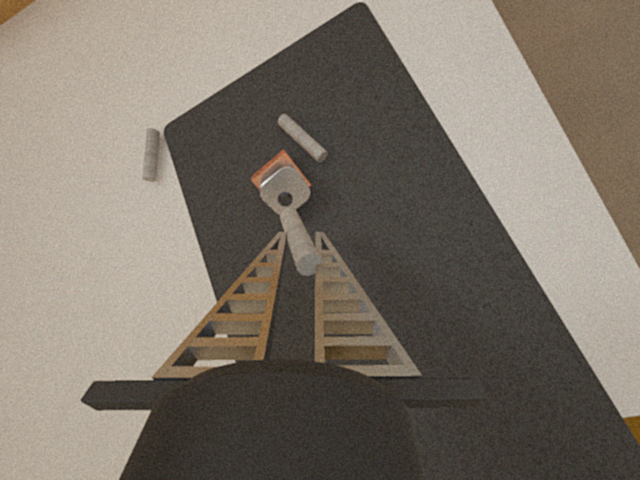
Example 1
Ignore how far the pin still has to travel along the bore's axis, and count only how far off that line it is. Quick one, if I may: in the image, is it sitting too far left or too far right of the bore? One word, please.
left
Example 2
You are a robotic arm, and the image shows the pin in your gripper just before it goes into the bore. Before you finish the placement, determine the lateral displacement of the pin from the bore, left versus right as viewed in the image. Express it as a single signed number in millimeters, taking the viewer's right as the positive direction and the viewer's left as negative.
-1.4 mm
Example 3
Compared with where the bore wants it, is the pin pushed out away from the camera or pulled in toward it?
Pulled in
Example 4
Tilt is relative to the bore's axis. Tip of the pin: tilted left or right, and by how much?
Left by 2°
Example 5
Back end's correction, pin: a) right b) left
b
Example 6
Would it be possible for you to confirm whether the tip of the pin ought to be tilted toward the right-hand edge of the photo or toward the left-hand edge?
It ought to be tilted toward the right-hand edge.
